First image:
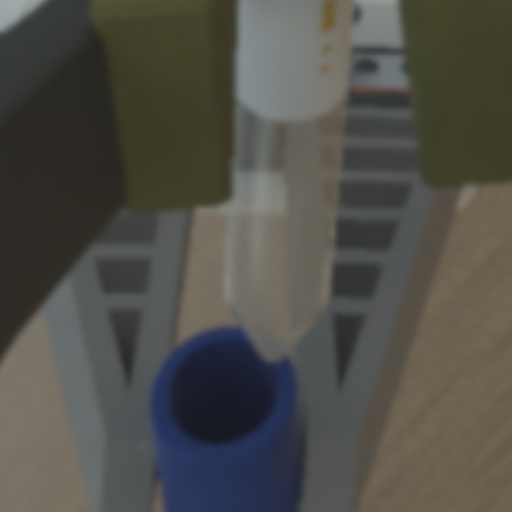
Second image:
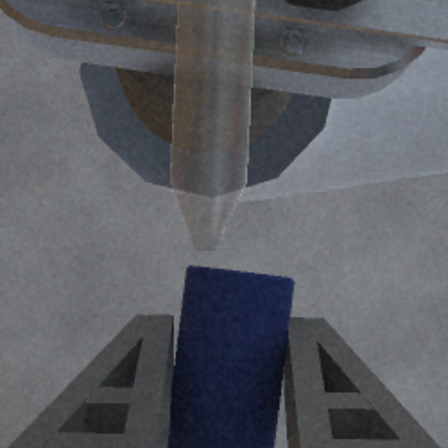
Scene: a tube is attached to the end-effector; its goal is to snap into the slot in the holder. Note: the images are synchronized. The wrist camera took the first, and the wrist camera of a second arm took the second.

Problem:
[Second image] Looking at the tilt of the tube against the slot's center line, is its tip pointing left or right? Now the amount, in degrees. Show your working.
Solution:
Tip at (205, 250)
20 mm back along its center line: (212, 93)
If it were straight, that would be at (224, 95)
The difference has a component of 11.9 px left
At about 7.83 px/mm, that's 11.9 / 7.83 = 1.5 mm
Its back end leans asin(1.5 / 20) = 4° that way, so its tip points right
Answer: 4° right

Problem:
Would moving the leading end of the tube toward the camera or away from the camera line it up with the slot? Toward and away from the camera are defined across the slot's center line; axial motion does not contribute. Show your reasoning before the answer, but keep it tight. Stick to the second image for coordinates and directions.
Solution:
The second image: tip at (205, 250), slot at (240, 271)
The first image: tip at (273, 351), slot at (223, 389)
Let g be the gap along the axis, d the offset away from the second image's camera, and s the offset to the right in the second image
s ≈ -4.9 mm
In the second image it looks 2.1 mm out along the axis: 1.0 g - 0.01 d = 2.1
In the first image it looks 2.5 mm out along the axis: 0.56 g - 0.82 d + 0.11 s = 2.5
Solving: g = 2.1 mm, d = -2.3 mm
Answer: Away

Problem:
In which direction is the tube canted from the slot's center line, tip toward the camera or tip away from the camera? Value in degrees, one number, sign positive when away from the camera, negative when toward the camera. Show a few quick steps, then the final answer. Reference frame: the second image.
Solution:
Tip at (205, 250)
20 mm back along its center line: (212, 93)
If it were straight, that would be at (224, 95)
The difference has a component of 0.9 px toward the camera
At about 1.36 px/mm, that's 0.9 / 1.36 = 0.7 mm
Its back end leans asin(0.7 / 20) = 2° that way, so its tip points away from the camera
Answer: +2
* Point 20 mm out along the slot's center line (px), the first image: (211, 249)
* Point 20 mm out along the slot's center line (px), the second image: (259, 119)
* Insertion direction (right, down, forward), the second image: [-0.12, 0.99, -0.01]
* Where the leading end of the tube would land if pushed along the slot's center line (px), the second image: (203, 266)
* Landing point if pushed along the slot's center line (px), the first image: (274, 364)

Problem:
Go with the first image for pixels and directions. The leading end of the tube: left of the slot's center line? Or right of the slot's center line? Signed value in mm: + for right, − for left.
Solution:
+5.1

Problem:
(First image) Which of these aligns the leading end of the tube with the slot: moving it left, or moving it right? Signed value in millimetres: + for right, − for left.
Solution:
-5.1
